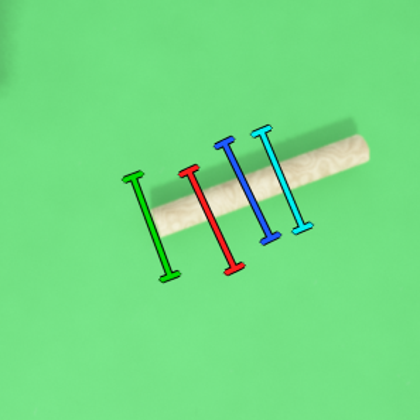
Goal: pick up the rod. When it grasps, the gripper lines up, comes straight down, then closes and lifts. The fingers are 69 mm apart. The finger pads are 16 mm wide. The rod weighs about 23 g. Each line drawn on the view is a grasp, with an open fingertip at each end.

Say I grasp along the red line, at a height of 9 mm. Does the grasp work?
Yes
